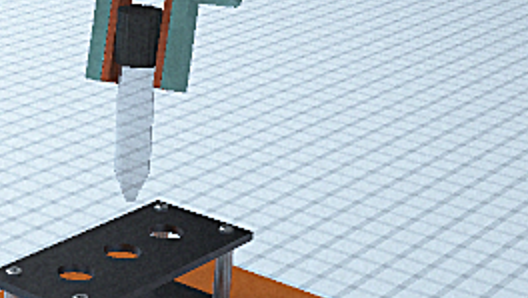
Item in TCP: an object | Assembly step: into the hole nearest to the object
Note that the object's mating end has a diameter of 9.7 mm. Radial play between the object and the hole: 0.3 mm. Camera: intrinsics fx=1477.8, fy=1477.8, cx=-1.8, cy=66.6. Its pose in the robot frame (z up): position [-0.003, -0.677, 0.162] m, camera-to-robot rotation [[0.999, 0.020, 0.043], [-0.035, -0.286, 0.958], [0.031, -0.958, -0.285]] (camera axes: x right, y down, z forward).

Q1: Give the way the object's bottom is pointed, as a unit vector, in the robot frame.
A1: [0.01, 0.01, -1.00]
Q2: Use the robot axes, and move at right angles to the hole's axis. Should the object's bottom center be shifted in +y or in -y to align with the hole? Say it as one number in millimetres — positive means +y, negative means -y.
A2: 0
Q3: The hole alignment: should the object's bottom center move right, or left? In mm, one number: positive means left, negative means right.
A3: 1
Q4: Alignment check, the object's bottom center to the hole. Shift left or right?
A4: left
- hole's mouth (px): (122, 250)
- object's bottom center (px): (129, 200)
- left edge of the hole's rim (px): (103, 249)
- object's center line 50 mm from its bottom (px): (139, 22)
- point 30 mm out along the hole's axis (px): (128, 147)
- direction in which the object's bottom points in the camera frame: [-0.03, 0.96, 0.29]
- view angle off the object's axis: 68°
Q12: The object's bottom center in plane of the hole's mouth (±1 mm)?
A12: no
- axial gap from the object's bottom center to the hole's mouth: 15 mm
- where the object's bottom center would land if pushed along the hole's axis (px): (126, 250)
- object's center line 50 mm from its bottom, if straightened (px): (140, 21)
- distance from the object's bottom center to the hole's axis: 1 mm
